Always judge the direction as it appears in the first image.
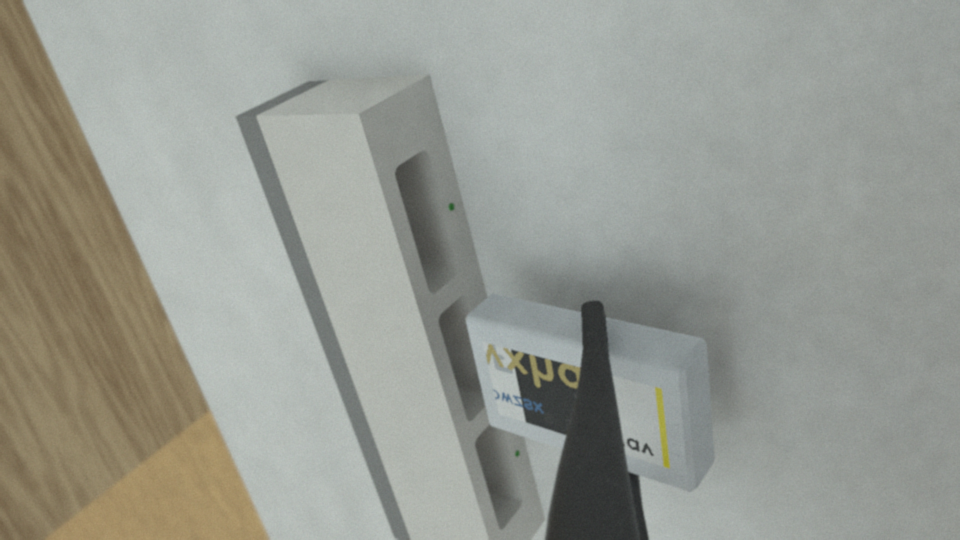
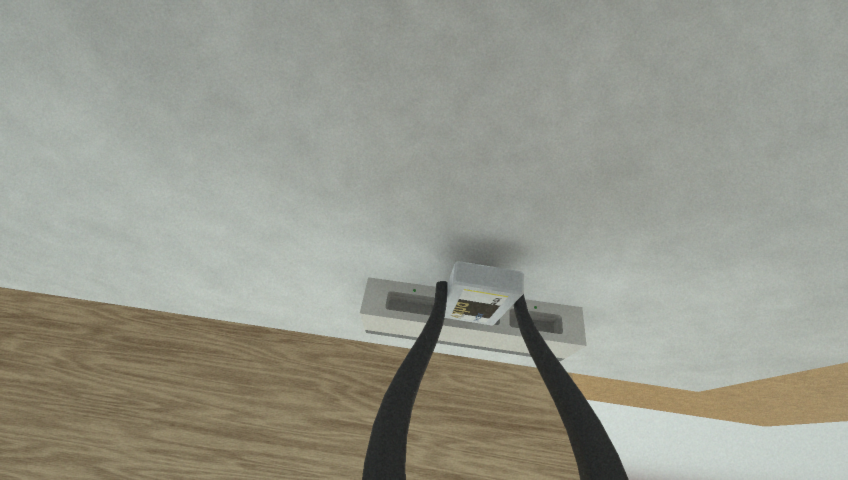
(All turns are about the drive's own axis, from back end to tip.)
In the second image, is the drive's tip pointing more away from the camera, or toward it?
Away
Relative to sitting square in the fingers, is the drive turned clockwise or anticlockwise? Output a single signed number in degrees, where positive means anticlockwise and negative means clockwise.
-2
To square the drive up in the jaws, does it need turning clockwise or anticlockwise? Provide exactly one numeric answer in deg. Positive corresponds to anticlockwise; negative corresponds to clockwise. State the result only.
2
